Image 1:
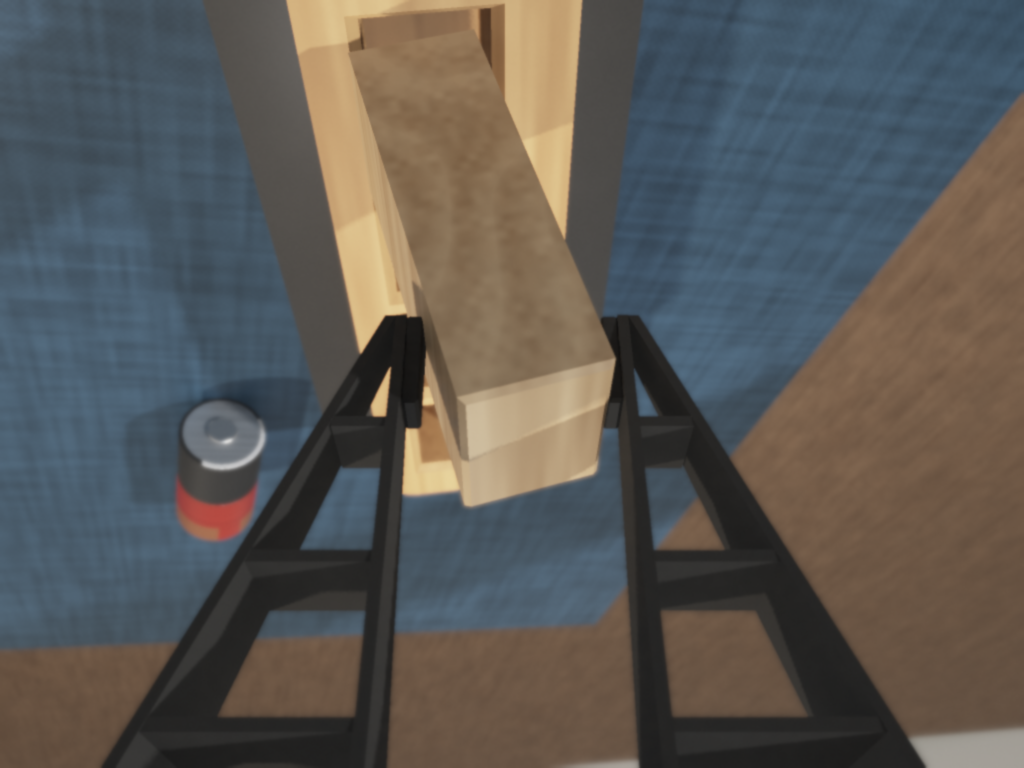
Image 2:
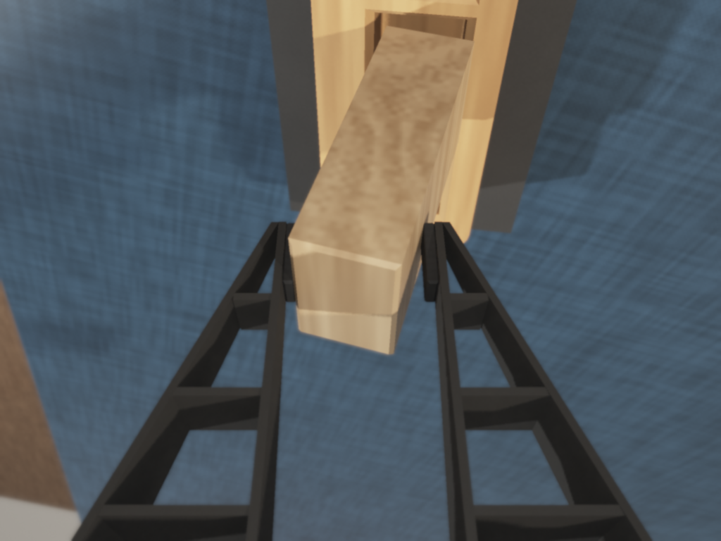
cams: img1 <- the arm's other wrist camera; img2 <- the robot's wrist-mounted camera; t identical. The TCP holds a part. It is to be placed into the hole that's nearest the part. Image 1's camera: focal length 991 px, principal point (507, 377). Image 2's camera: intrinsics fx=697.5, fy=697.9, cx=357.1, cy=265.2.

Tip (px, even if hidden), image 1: (417, 110)
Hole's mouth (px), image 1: (431, 97)
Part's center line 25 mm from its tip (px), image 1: (454, 215)
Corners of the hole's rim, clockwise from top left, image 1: (358, 26), (492, 15), (494, 158), (378, 169)
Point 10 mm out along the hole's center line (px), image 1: (437, 137)
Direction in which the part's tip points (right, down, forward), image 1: [-0.28, -0.80, 0.52]
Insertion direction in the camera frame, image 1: [-0.13, -0.82, 0.56]
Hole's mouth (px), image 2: (415, 75)
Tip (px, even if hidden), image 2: (425, 84)
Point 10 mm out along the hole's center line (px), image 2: (411, 102)
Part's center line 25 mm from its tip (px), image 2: (400, 152)
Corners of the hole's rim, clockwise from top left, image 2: (373, 17), (466, 24), (452, 126), (371, 119)
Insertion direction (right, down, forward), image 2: [0.13, -0.80, 0.59]
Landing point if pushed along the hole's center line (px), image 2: (426, 76)
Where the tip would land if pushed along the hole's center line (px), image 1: (415, 98)
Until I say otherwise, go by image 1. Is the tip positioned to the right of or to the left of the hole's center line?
Left
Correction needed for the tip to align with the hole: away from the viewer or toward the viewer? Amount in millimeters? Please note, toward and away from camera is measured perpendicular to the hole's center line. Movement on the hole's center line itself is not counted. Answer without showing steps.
Away, 0.2 mm
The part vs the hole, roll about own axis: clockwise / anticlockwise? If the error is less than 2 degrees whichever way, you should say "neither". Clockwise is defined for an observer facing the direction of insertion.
neither
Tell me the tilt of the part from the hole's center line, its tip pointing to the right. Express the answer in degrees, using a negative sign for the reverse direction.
-9
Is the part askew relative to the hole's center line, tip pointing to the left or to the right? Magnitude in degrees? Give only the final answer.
Left, 9 degrees
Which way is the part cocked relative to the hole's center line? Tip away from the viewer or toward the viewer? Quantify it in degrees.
Toward, 1 degree
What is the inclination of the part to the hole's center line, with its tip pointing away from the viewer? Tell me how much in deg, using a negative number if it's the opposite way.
-1
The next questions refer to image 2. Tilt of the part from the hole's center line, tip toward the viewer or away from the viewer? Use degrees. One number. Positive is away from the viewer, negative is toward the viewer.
1
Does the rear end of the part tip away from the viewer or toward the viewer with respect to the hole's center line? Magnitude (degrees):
Toward, 1 degree
